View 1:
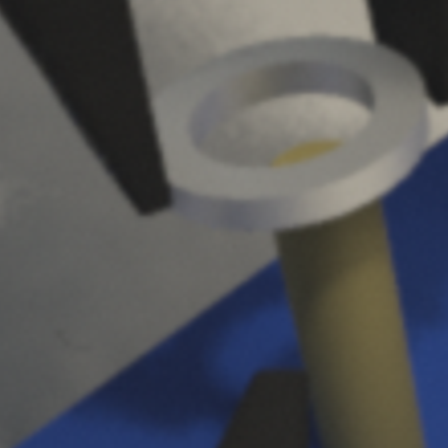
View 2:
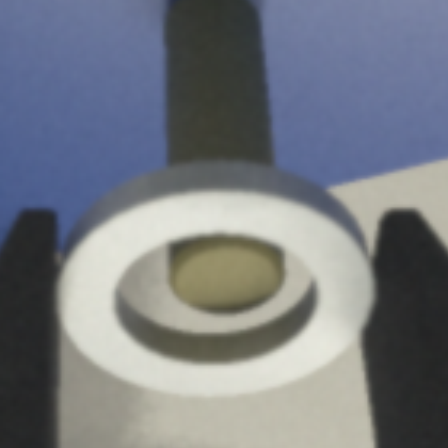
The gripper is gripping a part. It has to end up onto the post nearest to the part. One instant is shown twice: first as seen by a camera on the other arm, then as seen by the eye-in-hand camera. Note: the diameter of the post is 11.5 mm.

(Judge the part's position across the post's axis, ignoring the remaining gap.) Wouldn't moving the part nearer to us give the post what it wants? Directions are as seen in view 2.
No

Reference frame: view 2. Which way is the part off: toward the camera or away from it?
Toward the camera, 3.6 mm.

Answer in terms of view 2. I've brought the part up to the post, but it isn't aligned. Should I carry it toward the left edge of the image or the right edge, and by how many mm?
The right edge, 1.1 mm
